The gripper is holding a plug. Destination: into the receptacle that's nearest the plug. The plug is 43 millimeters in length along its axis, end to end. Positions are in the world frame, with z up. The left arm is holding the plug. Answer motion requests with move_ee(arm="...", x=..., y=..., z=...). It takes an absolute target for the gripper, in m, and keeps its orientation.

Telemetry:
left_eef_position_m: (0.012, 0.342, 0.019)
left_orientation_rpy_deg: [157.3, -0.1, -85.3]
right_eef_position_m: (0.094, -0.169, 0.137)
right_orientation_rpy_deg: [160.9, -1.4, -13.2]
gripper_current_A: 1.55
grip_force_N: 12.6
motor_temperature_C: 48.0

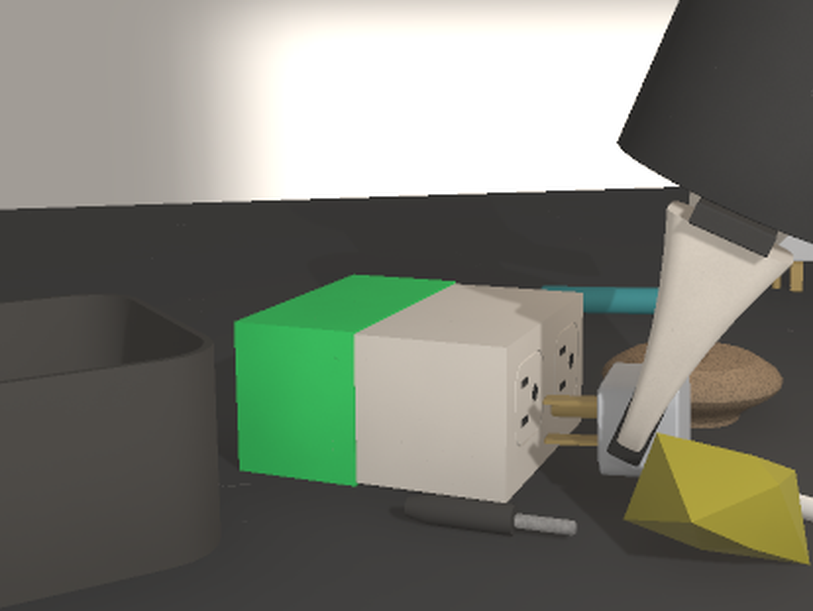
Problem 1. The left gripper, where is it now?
(0.012, 0.342, 0.019)

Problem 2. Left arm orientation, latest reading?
[157.3, -0.1, -85.3]
